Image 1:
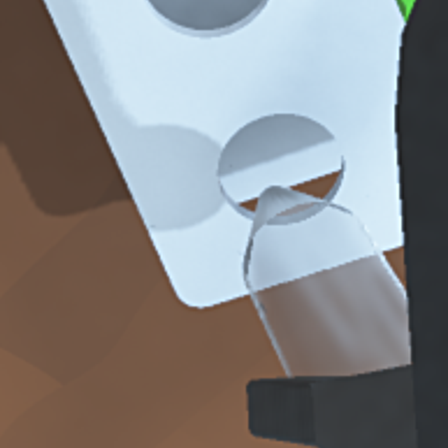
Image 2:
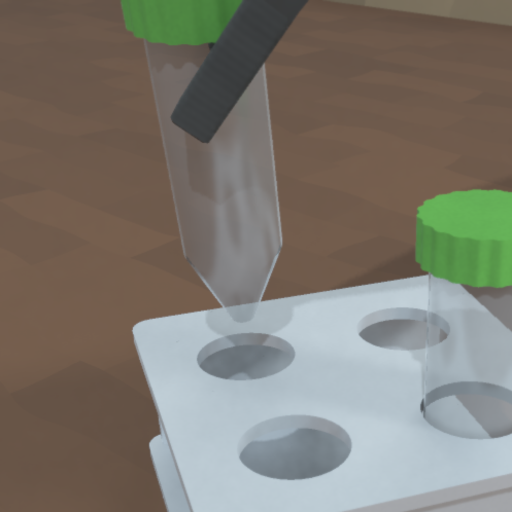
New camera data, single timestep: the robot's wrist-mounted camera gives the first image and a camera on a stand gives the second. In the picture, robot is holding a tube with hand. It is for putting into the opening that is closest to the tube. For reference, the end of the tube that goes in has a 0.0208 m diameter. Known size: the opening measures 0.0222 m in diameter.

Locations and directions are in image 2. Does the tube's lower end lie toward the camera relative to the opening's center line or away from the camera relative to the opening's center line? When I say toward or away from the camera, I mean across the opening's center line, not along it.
away
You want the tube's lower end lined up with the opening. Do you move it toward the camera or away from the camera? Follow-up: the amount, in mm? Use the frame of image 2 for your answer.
toward, 2 mm
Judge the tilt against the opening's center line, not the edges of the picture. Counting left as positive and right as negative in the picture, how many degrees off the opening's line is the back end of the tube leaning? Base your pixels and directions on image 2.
3°
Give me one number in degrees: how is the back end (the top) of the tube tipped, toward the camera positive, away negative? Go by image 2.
+11°
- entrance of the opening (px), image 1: x=280, y=170
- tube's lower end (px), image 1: x=273, y=198
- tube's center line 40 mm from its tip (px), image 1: x=350, y=339
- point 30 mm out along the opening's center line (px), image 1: x=297, y=264
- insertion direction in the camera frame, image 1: [-0.01, -0.55, 0.83]
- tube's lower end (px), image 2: x=243, y=315
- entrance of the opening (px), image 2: x=246, y=355
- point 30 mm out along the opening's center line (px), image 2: x=236, y=230
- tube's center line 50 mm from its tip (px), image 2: x=212, y=104
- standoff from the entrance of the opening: 9 mm
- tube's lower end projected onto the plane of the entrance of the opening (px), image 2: x=245, y=351
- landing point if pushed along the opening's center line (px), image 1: x=269, y=172
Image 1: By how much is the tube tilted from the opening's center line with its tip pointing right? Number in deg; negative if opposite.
-11
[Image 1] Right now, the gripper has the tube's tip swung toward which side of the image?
Left
